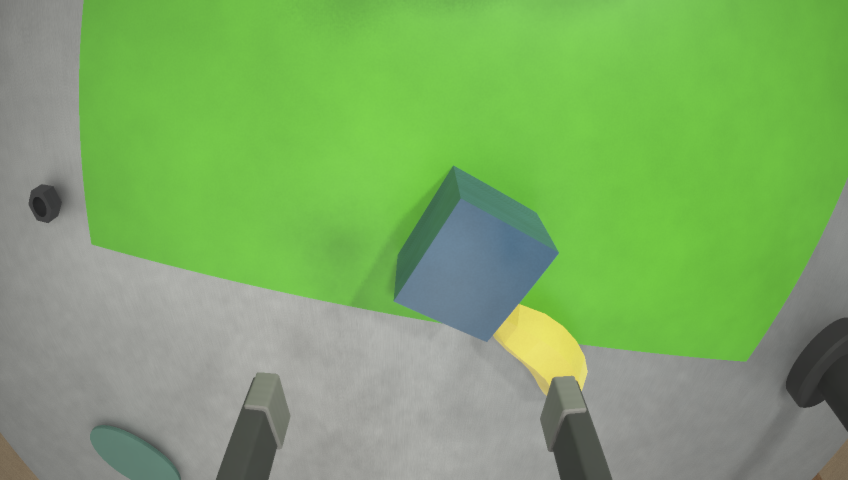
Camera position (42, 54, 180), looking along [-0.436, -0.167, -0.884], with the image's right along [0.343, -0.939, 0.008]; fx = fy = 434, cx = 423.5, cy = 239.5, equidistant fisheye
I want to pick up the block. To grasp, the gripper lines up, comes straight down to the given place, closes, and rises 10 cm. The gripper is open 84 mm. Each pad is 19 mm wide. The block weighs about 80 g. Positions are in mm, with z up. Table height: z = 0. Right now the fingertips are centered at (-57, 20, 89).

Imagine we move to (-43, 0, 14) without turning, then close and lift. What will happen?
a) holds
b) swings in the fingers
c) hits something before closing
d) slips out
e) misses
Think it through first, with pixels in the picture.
Open fingertips: (374, 260) and (558, 261)
Their height above the table: 14 mm
Way in: clear.
The fingers overlap it by 24 mm from their tips.
Width at the pads: 58 mm
Once gripped, the pads press on it about 10° from head-on.
Weight: about 80 g
Center of mass: (470, 254), 8 mm horizontally from the middle of where it's gripped
The pads can hold that.
Answer: a

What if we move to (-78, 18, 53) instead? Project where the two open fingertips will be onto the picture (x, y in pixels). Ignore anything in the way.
(302, 362) and (506, 366)

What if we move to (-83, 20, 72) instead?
(286, 403) and (502, 408)

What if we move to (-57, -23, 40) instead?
(411, 335) and (599, 332)

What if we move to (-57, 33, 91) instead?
(245, 389) and (511, 397)
